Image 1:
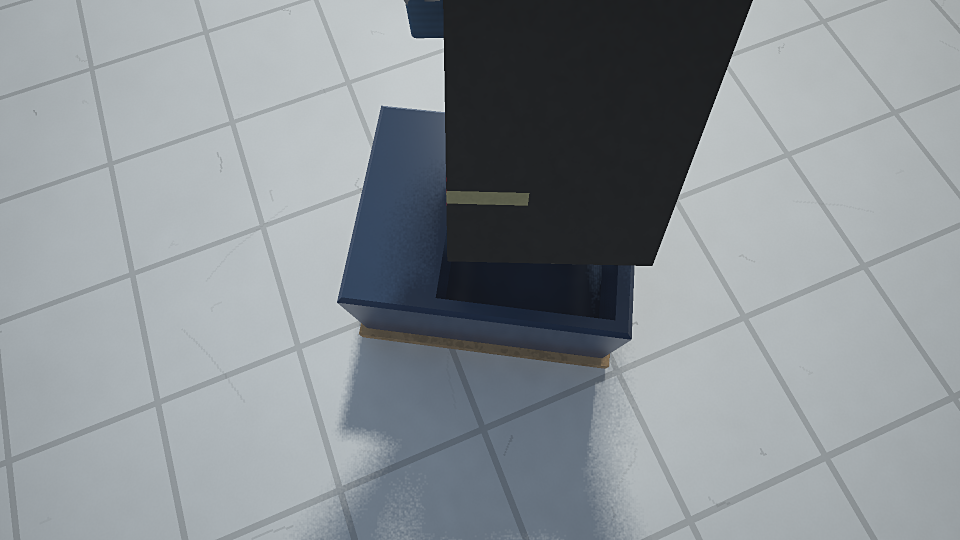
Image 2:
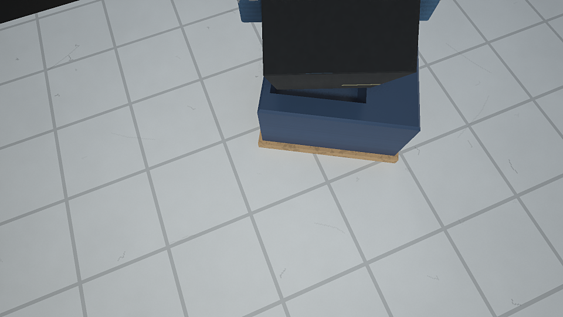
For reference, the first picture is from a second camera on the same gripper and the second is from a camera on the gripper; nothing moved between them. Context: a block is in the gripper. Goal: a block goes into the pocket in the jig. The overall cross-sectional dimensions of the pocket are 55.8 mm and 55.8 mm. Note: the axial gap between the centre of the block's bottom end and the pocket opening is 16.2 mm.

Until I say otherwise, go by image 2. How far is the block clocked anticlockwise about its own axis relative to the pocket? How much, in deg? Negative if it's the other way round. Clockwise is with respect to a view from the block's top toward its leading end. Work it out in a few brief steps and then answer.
Across its leading end, its midline runs from (276, 41) to (371, 38)
Matched to the pocket, that would run from (276, 35) to (371, 45)
So it's rolled about 7° anticlockwise
Answer: 7

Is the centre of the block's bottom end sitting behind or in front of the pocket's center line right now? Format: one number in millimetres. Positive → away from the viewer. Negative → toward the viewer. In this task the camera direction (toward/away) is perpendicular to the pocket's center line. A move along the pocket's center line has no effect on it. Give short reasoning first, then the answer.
Image 2: leading end at (323, 40), pocket at (321, 58)
Image 1: leading end at (540, 203), pocket at (533, 226)
Let g be the gap along the axis, d the offset away from image 2's camera, and s the offset to the right in image 2
s ≈ -0.7 mm
In image 2 it looks 9.6 mm out along the axis: 0.62 g + 0.78 d = 9.6
In image 1 it looks 7.0 mm out along the axis: 0.4 g - 0.92 d - 0.04 s = 7.0
Solving: g = 16.2 mm, d = -0.5 mm
Answer: -0.5

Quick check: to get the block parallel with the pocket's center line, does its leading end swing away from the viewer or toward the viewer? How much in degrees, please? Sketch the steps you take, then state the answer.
If it were straight, the block would be seen about 42° from end-on
It's seen about 14° from end-on
Its top leans 42 - 14 = 28° toward the viewer, so its leading end points away from the viewer
Answer: 28 degrees toward

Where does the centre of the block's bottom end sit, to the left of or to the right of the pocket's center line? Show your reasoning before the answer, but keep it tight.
Leading end at (323, 40), pocket at (321, 58)
Gap along the axis ≈ 16.2 mm
Pushed straight in, it lands at (320, 58)
Its miss has a component of 1.2 px to the left
Scale that way ≈ 1.65 px/mm
Offset = 1.2 / 1.65 = 0.7 mm
Answer: Left
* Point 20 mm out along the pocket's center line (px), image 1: (539, 199)
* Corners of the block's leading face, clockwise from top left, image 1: (454, 153), (612, 158), (652, 267), (447, 262)
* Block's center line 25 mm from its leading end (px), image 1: (552, 125)
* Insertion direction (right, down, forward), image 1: [0.02, 0.31, 0.95]
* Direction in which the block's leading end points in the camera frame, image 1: [-0.03, 0.72, 0.69]
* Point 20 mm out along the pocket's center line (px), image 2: (325, 34)
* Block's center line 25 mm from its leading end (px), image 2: (327, 27)
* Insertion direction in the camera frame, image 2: [0.01, 0.33, 0.94]
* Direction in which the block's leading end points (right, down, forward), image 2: [0.06, -0.16, 0.99]
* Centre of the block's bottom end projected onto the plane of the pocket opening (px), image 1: (535, 224)
